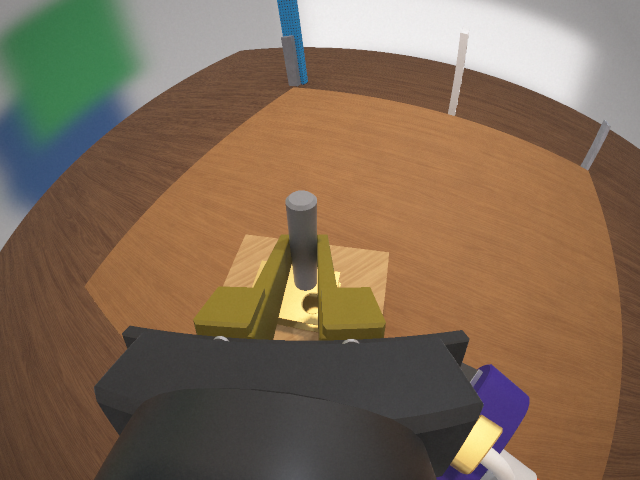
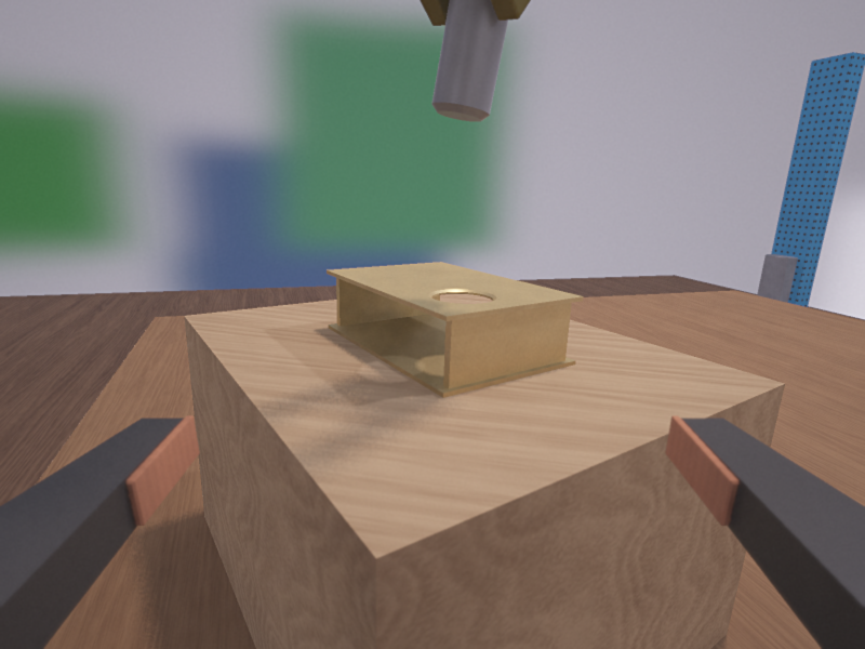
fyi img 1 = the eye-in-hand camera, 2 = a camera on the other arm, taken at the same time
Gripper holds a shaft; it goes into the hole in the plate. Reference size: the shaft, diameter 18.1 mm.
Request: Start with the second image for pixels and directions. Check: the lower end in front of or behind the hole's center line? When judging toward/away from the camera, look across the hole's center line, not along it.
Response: in front

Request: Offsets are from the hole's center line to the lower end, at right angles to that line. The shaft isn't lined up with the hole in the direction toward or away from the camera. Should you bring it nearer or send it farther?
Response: Farther

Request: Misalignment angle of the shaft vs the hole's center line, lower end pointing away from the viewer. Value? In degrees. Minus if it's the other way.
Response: -1

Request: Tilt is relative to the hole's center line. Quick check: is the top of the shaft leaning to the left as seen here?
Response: No.

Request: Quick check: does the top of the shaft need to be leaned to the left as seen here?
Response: Yes.
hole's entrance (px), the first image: (312, 303)
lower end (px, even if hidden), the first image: (305, 282)
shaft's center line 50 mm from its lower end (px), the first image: (303, 238)
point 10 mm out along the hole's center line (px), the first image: (311, 299)
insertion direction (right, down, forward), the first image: [0.09, 0.60, 0.80]
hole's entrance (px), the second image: (462, 296)
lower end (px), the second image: (459, 116)
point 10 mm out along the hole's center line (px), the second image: (464, 267)
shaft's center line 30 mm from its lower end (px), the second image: (479, 9)
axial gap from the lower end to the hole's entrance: 58 mm
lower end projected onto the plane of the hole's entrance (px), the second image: (451, 299)
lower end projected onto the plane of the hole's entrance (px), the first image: (313, 309)

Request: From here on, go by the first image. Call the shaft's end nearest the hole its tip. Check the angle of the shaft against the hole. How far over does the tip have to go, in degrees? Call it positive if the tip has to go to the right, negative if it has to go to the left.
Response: +7°

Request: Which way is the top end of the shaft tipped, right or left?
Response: It's tipped right.

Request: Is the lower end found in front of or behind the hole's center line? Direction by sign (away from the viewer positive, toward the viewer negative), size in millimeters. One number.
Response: -7
